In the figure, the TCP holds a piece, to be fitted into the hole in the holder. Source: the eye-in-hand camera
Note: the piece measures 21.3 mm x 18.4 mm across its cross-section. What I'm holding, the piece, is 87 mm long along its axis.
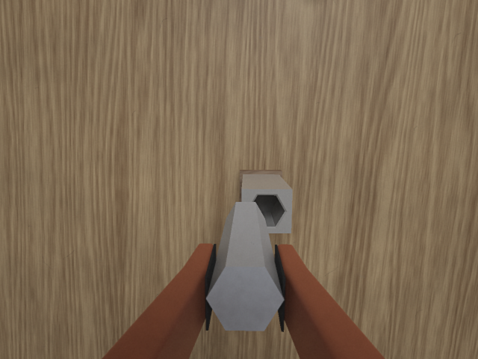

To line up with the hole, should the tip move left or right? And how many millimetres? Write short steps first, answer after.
Tip at [245, 218], hole at [266, 211]
Gap along the axis ≈ 19.8 mm
Pushed straight in, it lands at [245, 210]
Its miss has a component of 21.0 px left
Scale that way ≈ 1.64 px/mm
Offset = 21.0 / 1.64 = 12.8 mm
Final answer: right, 12.8 mm
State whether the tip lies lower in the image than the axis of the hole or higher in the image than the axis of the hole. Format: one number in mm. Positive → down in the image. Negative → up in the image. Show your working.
Tip at [245, 218], hole at [266, 211]
Gap along the axis ≈ 19.8 mm
Pushed straight in, it lands at [245, 210]
Its miss has a component of 1.0 px up in the image
Scale that way ≈ 1.6 px/mm
Offset = 1.0 / 1.6 = 0.6 mm
Final answer: -0.6
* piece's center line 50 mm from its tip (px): [245, 250]
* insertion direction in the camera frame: [0.02, -0.13, 0.99]
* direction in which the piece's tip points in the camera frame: [0.02, -0.13, 0.99]
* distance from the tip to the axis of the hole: 12.8 mm
